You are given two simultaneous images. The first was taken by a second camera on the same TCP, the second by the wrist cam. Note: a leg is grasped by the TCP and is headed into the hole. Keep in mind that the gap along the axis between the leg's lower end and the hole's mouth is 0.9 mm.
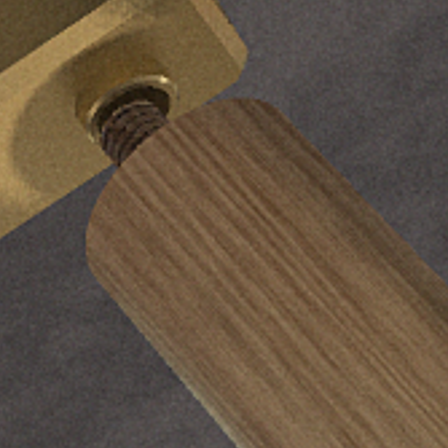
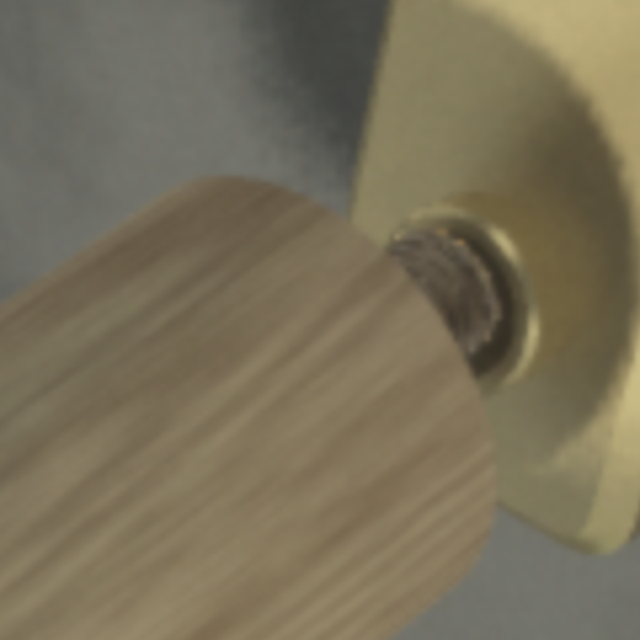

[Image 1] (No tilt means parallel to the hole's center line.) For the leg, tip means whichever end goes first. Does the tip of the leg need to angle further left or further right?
Further right
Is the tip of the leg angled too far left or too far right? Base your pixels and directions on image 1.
Too far left
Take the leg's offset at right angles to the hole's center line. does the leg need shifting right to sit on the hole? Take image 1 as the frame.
yes
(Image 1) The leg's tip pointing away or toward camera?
away
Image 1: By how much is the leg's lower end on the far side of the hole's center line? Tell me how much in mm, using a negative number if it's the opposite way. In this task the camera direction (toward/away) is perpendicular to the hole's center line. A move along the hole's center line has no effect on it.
0.3
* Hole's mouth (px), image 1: (134, 114)
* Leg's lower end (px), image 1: (128, 127)
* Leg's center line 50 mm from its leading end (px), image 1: (402, 433)
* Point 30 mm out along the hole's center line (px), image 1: (253, 325)
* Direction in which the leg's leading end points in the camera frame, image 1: [-0.61, -0.69, 0.39]
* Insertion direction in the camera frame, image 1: [-0.48, -0.81, 0.33]
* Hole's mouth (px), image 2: (452, 305)
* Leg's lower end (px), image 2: (445, 287)
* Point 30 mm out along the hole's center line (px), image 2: (85, 473)
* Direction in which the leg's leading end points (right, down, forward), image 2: [0.73, -0.54, 0.42]
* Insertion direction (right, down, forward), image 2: [0.77, -0.38, 0.52]
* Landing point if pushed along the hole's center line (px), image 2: (455, 283)
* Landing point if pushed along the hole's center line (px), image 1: (124, 121)
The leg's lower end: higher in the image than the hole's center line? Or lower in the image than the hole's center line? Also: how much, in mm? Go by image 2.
Higher, 1.1 mm
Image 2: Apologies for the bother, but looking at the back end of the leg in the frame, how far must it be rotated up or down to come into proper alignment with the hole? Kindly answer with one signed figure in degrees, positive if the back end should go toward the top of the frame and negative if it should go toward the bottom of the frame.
+10°
